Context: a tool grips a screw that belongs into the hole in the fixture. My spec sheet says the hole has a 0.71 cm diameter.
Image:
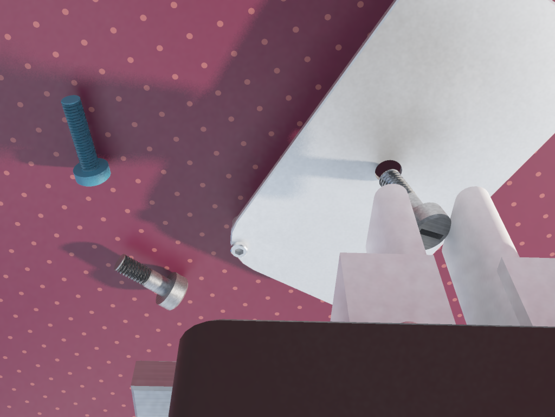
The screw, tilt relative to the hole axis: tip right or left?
left
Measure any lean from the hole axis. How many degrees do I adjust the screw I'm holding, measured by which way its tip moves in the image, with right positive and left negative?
15°
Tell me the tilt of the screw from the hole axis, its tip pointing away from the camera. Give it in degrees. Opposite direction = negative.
-11
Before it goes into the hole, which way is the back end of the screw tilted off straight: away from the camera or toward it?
The back end is tilted 11° away from the camera.
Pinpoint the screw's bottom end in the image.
(388, 177)
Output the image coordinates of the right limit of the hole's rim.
(401, 167)
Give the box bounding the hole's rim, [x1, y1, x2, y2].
[374, 160, 402, 182]
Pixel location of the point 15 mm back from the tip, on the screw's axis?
(416, 215)
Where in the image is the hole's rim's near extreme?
(385, 160)
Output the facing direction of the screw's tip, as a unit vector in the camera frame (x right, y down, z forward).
[-0.32, -0.63, 0.70]
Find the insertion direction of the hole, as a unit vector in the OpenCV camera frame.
[-0.01, -0.60, 0.80]
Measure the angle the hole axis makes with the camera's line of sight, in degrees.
35
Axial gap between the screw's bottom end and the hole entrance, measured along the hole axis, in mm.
2.1 mm
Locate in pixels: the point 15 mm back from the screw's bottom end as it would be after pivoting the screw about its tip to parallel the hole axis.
(398, 213)
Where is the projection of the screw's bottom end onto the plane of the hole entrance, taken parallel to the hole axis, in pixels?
(387, 173)
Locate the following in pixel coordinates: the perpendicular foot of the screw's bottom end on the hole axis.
(389, 176)
